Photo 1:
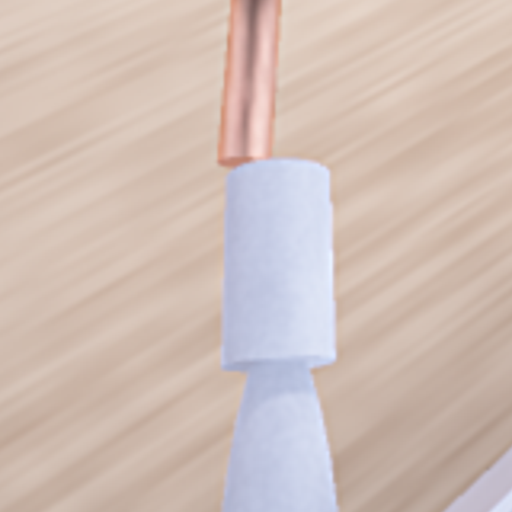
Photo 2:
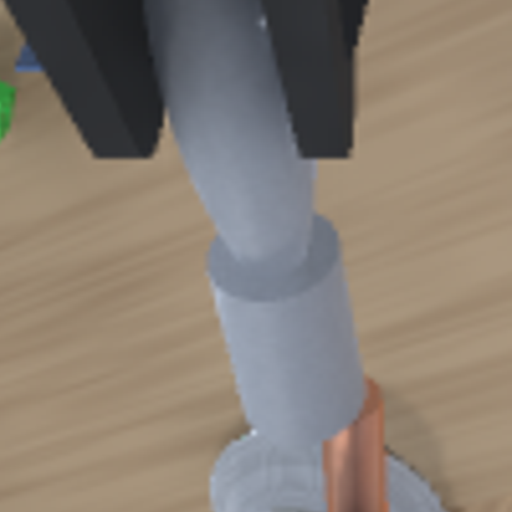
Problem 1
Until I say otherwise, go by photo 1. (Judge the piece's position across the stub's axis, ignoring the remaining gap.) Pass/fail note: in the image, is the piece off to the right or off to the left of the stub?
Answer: Off to the right

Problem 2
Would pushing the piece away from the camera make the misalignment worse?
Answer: No

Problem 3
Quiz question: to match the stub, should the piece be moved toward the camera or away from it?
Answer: Away from it

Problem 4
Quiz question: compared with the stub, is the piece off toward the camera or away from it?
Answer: Toward it

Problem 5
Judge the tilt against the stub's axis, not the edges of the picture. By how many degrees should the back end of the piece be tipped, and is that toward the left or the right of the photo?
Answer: 3°, toward the left.

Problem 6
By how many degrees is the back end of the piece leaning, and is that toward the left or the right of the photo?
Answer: 3°, toward the right.

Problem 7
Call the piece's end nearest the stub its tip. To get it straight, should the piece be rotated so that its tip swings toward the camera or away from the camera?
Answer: Toward the camera

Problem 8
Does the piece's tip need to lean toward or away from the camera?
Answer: It needs to lean toward the camera.

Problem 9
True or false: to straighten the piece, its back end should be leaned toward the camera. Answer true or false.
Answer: false
